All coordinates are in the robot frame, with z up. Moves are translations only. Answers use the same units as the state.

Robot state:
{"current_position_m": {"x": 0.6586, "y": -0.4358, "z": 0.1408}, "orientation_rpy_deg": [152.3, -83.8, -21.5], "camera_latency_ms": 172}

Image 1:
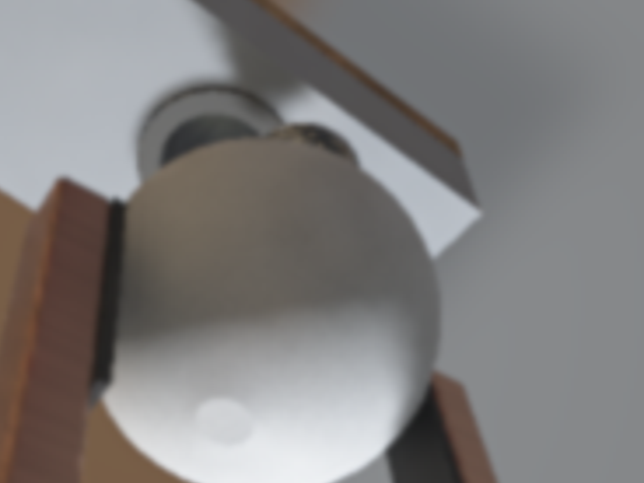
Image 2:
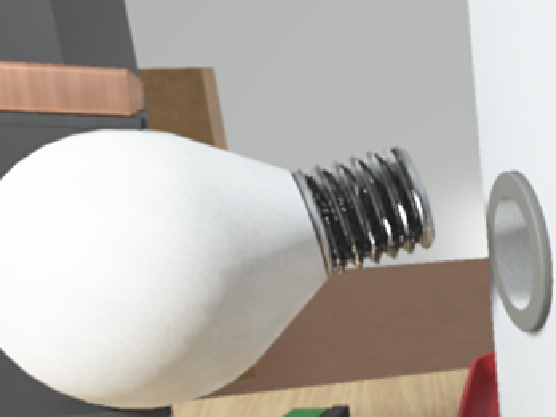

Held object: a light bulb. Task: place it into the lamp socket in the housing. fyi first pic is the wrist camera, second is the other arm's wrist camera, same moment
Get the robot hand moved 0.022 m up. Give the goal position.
{"x": 0.6586, "y": -0.4358, "z": 0.1628}
